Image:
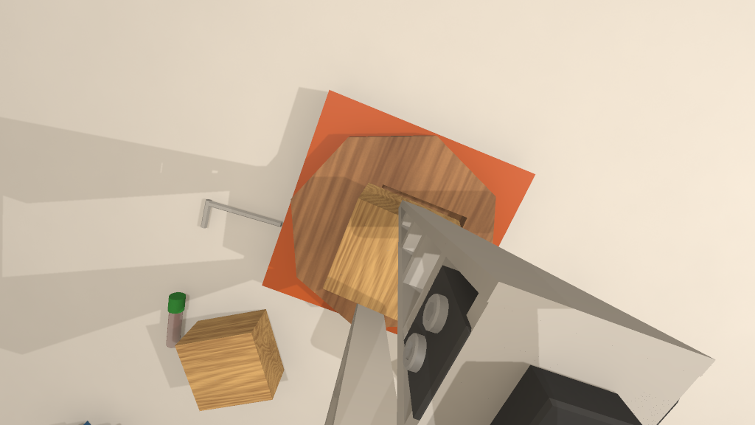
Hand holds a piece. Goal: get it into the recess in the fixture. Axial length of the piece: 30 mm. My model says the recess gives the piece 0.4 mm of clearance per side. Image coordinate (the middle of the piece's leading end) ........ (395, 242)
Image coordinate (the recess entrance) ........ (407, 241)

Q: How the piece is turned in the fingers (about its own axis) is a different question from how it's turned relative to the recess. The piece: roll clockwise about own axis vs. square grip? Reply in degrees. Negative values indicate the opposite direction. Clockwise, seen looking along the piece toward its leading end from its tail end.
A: 0
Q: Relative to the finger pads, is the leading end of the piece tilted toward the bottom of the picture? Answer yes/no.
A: no
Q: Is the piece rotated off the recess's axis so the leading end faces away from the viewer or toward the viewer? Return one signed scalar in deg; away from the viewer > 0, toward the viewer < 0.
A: -3
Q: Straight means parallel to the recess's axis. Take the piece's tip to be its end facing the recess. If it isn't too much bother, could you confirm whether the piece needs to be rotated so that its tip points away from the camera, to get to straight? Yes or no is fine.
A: Yes
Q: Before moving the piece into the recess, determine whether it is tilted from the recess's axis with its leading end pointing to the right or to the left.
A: right
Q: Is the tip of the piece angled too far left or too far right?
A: Too far right
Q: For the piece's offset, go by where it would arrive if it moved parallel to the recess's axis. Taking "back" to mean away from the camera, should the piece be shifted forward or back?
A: back
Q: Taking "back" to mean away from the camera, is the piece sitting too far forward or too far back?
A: too far forward
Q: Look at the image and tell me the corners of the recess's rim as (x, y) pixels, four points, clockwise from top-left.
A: (382, 184), (467, 217), (430, 294), (350, 264)
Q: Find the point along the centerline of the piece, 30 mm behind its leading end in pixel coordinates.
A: (389, 267)
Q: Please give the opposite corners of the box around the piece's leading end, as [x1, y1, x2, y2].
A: [336, 182, 459, 296]
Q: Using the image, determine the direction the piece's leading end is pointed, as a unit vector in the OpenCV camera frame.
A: [0.15, -0.31, 0.94]
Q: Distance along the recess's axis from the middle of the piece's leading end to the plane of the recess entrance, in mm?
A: 11.9 mm
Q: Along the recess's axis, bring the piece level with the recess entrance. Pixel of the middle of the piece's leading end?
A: (394, 235)
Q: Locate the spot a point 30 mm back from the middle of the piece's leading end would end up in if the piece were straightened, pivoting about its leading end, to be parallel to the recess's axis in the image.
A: (397, 262)
